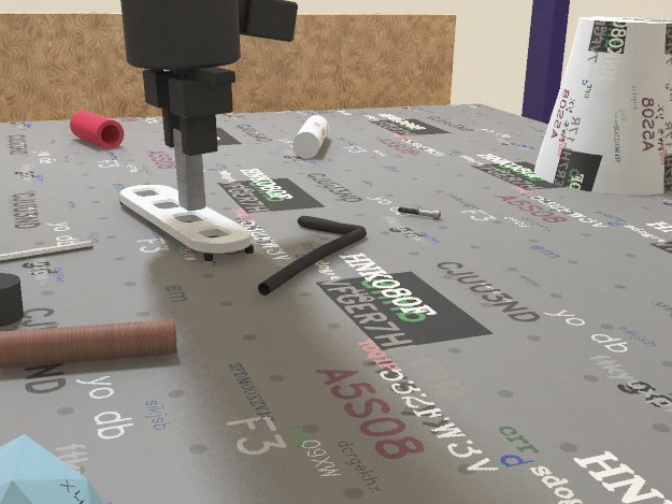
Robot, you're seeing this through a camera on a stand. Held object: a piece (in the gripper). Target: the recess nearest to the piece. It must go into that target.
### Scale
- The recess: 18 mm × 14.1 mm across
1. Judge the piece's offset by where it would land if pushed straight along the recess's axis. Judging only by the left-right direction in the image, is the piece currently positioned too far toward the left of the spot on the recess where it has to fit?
No

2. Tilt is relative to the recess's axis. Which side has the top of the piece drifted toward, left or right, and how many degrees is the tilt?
Left, 2°
